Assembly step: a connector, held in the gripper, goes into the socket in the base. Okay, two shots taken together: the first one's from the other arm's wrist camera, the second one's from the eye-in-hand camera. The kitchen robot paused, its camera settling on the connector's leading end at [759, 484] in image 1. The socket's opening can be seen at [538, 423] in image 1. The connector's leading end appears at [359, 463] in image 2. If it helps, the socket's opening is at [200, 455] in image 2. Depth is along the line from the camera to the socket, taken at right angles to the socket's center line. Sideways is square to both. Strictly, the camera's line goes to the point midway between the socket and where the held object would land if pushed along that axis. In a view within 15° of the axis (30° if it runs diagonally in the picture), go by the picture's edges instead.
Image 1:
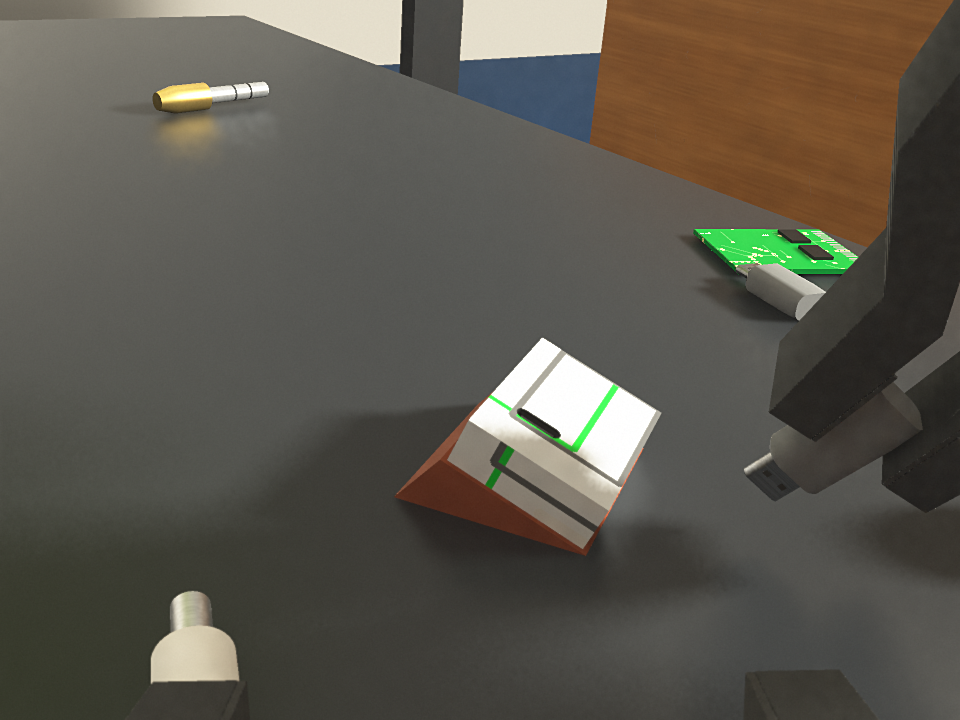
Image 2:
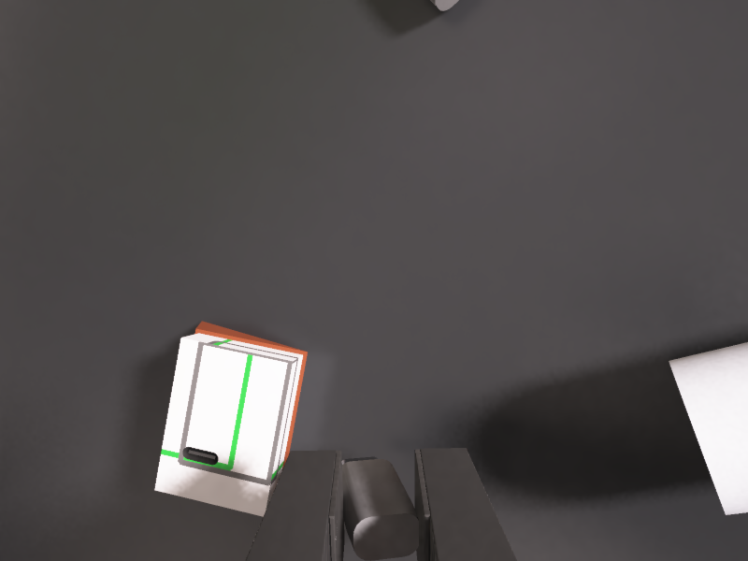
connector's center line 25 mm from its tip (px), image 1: [883, 410]
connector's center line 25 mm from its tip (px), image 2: [383, 526]
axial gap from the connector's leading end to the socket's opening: 7.5 mm
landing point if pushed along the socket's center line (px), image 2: [364, 451]
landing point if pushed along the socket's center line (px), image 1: [736, 514]

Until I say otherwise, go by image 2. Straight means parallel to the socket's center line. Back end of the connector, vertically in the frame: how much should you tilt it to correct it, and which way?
5°, up

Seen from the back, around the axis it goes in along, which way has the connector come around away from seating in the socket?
Counterclockwise

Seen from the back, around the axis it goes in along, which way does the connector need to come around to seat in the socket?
Clockwise

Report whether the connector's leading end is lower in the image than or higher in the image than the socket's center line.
higher

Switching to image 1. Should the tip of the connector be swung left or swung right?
It should be swung right.
